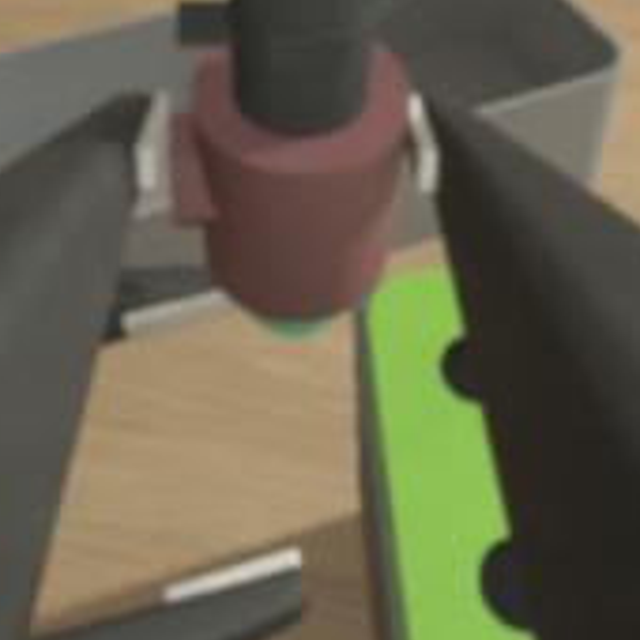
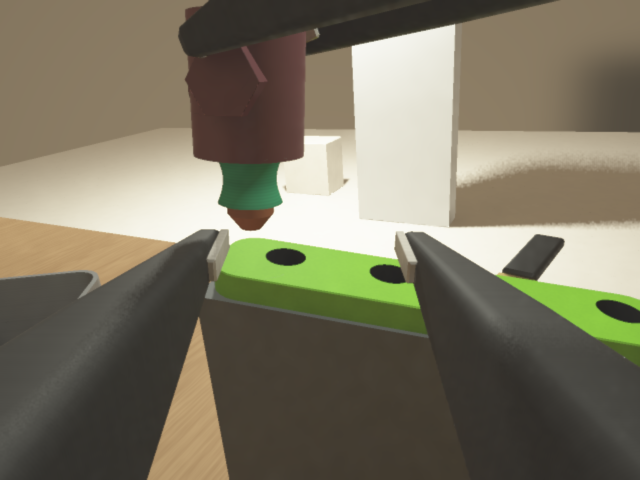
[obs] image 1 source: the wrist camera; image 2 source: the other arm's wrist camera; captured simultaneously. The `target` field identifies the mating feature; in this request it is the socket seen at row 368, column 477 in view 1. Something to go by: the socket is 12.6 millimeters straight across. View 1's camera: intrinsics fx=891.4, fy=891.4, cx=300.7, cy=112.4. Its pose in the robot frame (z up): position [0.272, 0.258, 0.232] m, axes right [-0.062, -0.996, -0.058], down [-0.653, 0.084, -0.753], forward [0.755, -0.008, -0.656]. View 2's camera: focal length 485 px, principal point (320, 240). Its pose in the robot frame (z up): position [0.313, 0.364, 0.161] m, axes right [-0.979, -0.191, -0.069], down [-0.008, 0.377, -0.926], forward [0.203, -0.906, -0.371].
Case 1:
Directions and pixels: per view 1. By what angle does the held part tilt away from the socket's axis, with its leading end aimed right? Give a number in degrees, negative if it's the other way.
-3

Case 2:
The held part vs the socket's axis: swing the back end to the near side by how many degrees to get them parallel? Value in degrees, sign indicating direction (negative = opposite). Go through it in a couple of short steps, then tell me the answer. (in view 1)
If it were straight, the held part would be seen about 27° from end-on
It's seen about 32° from end-on
Its back end leans 32 - 27 = 5° to the far side, so its leading end points to the near side
Answer: +5

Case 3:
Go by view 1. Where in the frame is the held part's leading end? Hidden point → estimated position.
(294, 314)

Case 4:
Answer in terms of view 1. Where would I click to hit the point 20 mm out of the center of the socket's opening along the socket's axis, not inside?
(491, 311)

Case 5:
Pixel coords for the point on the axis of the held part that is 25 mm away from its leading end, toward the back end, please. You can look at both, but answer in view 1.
(297, 209)

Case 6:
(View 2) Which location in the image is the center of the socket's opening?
(285, 256)

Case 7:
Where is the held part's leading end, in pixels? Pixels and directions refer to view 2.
(251, 228)

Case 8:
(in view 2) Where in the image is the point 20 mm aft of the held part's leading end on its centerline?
(249, 143)

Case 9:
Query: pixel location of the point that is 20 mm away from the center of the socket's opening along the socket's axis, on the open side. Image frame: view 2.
(289, 195)

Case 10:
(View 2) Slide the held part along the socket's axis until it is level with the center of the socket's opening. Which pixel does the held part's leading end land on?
(248, 302)

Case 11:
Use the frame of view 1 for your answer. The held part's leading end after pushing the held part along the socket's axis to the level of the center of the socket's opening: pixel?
(301, 371)
